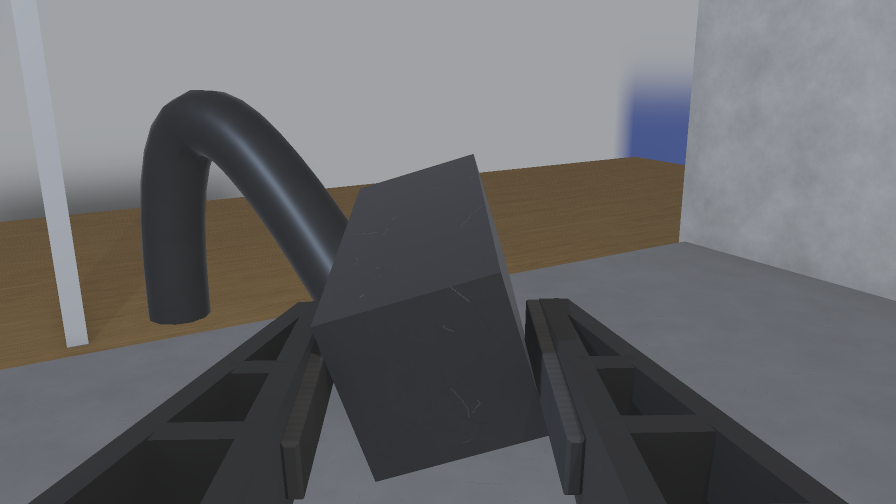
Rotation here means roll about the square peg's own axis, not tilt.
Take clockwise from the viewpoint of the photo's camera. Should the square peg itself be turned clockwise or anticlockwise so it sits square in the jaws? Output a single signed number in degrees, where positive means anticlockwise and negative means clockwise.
-16.8
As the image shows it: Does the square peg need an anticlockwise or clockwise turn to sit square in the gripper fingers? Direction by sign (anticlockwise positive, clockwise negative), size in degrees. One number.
-16.8
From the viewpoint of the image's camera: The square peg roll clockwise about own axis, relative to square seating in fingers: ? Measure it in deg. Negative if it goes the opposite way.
-16.8
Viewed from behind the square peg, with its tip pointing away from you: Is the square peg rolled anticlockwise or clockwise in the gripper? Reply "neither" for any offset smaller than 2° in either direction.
anticlockwise
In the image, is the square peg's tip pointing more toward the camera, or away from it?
away
